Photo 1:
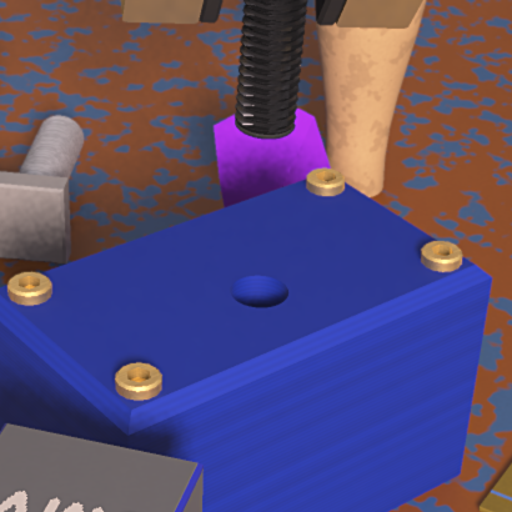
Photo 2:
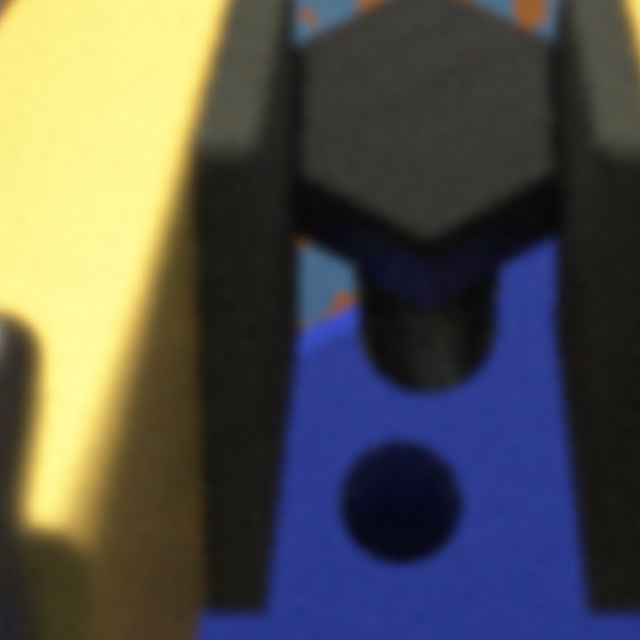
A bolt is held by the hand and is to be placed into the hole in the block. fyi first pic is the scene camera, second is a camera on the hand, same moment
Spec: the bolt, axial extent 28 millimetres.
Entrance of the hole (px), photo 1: [259, 291]
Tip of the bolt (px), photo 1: [264, 126]
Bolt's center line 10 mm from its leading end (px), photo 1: [271, 52]
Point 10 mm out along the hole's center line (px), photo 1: [262, 229]
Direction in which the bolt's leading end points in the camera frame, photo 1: [-0.09, 0.78, 0.62]
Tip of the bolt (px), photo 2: [427, 330]
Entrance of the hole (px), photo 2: [401, 502]
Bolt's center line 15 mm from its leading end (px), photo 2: [427, 221]
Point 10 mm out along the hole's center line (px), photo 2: [405, 453]
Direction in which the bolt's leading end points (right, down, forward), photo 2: [0.00, 0.53, 0.85]
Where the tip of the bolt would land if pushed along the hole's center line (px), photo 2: [412, 475]
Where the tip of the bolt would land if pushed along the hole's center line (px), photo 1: [255, 298]

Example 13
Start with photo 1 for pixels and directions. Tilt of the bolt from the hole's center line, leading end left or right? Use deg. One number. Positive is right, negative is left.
-2

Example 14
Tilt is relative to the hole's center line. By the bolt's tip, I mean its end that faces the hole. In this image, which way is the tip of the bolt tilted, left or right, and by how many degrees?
Left, 2 degrees

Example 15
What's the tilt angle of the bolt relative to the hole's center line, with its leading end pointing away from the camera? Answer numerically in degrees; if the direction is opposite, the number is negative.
-1

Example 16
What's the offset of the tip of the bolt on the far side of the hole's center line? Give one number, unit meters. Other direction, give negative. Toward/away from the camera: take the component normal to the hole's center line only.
-0.0019

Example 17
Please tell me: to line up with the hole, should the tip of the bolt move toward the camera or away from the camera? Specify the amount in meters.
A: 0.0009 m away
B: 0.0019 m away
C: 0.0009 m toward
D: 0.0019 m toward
B
